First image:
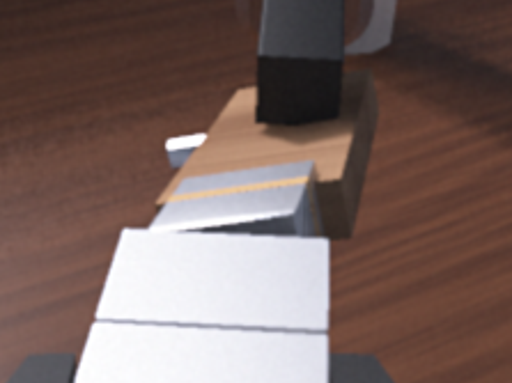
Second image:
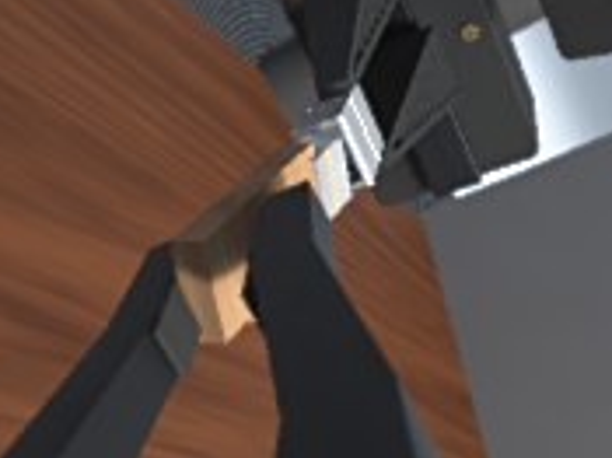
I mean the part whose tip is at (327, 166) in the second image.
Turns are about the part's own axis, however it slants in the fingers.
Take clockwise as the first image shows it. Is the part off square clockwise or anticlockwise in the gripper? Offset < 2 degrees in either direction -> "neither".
Anticlockwise
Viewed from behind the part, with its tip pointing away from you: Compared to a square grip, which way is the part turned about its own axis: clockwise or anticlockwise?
Clockwise
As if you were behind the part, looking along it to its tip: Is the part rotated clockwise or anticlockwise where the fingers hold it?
Clockwise
